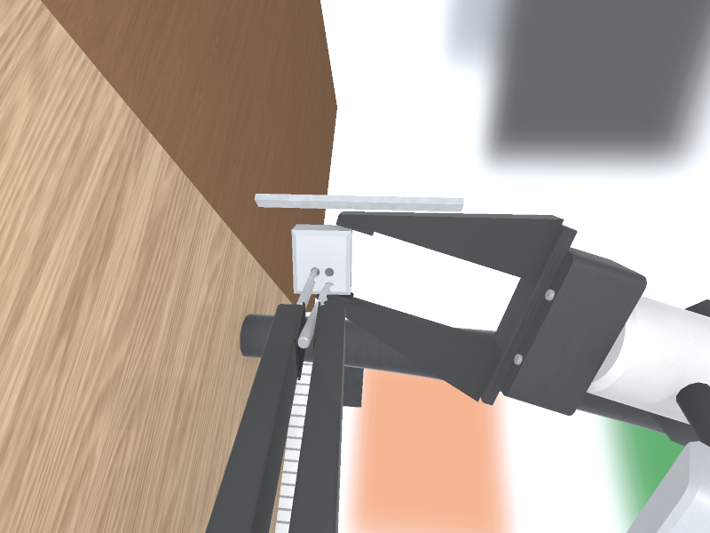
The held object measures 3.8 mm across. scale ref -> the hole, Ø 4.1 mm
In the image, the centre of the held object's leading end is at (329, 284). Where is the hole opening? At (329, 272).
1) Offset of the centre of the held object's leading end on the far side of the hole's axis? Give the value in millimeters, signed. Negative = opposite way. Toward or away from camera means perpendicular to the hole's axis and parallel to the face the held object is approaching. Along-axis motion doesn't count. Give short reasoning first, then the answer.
Leading end at (329, 284), hole at (329, 272)
Gap along the axis ≈ 9.8 mm
Pushed straight in, it lands at (331, 277)
Its miss has a component of 4.0 px further from the camera
Scale that way ≈ 2.05 px/mm
Offset = 4.0 / 2.05 = 2.0 mm
=> 2.0
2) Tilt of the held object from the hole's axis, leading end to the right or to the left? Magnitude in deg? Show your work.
Leading end at (329, 284)
50 mm back along its center line: (307, 333)
If it were straight, that would be at (315, 337)
The difference has a component of 8.9 px to the left
At about 3.22 px/mm, that's 8.9 / 3.22 = 2.8 mm
Its tail end leans asin(2.8 / 50) = 3° that way, so its leading end points to the right
=> 3° right
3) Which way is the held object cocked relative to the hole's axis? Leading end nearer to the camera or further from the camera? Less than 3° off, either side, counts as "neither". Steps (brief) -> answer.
If it were straight, the held object would be seen about 20° from end-on
It's seen about 20° from end-on
Its tail end leans 20 - 20 = 0°
=> neither
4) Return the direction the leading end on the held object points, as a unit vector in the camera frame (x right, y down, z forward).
[0.07, -0.26, 0.96]
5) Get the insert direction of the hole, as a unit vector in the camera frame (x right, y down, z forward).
[0.02, -0.29, 0.96]
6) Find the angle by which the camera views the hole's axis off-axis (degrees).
18
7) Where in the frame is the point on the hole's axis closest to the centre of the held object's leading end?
(327, 279)
